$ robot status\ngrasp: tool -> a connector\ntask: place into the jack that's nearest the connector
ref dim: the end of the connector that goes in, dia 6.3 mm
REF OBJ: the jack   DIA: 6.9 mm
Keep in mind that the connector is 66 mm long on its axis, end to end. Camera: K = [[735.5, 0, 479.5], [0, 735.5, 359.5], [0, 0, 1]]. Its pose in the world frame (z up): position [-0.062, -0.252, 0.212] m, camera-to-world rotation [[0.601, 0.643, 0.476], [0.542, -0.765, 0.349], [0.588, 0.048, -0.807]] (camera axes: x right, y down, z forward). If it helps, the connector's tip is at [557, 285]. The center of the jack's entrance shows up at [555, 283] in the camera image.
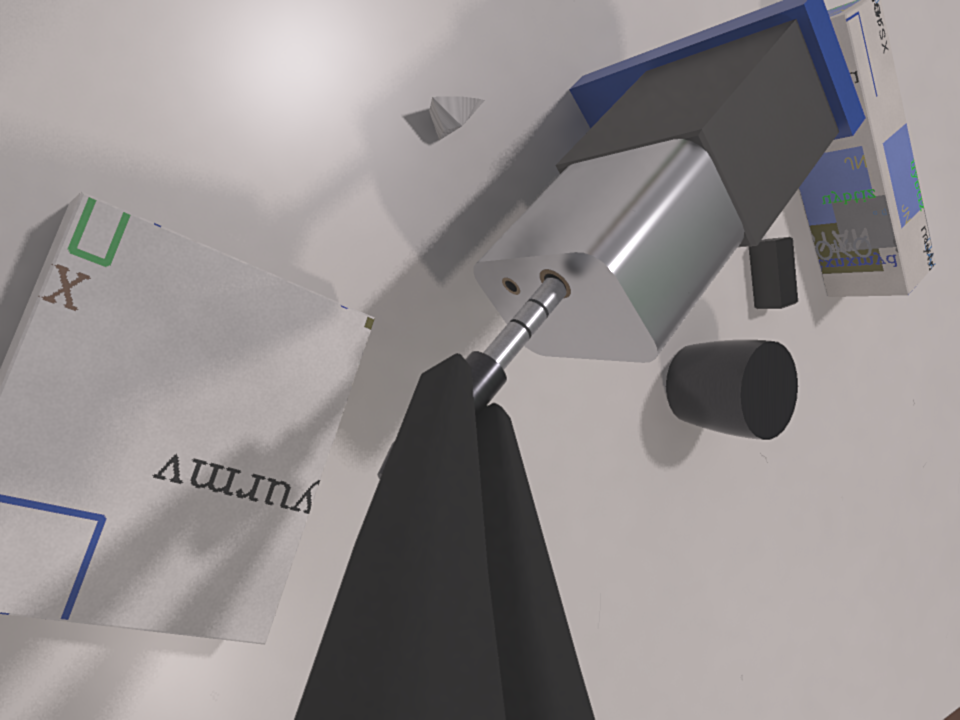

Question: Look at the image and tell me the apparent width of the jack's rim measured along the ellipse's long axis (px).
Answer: 27
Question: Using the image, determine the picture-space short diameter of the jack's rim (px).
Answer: 14
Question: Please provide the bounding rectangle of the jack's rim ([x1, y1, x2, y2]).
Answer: [544, 273, 566, 293]
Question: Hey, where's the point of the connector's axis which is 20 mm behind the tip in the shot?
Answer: [512, 338]
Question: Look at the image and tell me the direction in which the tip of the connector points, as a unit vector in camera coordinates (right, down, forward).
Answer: [0.58, -0.68, 0.45]
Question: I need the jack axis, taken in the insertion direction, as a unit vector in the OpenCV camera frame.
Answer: [0.60, -0.69, 0.40]
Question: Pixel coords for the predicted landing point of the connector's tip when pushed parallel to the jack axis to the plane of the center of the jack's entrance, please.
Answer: [564, 277]
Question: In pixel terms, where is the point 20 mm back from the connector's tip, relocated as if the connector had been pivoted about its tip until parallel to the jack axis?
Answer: [510, 339]
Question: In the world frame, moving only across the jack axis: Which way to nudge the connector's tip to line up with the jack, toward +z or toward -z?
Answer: -z
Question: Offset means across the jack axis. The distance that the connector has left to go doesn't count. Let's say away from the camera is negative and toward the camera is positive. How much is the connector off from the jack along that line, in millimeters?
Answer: +5 mm
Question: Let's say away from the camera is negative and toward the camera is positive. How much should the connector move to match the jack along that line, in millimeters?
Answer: -5 mm
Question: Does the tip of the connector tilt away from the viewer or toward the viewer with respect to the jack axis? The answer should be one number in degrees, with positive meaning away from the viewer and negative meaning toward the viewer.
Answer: 3
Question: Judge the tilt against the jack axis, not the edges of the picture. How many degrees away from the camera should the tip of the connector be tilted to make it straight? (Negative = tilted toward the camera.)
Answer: -3°
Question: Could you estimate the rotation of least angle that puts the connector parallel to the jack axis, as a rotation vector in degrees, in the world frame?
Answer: [3, 0, 1]
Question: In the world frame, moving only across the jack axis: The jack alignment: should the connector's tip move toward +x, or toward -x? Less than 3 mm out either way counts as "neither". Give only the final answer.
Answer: neither
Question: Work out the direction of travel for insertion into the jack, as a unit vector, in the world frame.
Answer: [0.11, 0.99, 0.00]
